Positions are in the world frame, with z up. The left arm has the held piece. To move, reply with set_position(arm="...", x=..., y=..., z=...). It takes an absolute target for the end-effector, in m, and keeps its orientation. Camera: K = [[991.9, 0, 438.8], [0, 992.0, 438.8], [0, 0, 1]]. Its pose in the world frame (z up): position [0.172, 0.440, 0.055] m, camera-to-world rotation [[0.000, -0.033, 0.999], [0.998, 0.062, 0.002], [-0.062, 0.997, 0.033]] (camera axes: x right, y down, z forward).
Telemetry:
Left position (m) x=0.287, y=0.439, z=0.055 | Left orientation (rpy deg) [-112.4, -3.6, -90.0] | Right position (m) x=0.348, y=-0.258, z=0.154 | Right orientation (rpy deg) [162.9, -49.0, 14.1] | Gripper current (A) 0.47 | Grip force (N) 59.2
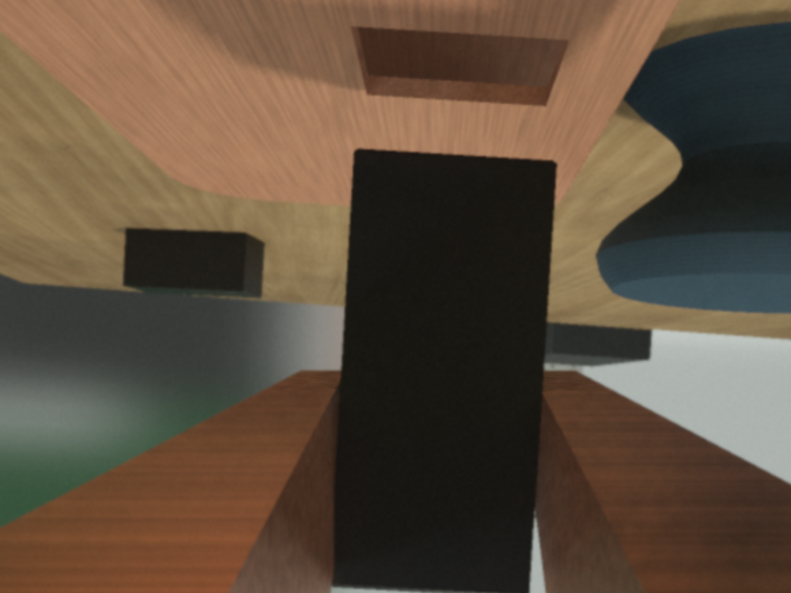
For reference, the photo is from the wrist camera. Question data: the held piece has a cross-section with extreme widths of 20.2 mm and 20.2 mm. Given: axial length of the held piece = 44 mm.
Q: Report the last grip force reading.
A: 59.2 N
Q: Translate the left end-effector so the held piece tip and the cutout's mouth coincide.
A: set_position(arm="left", x=0.287, y=0.439, z=0.044)
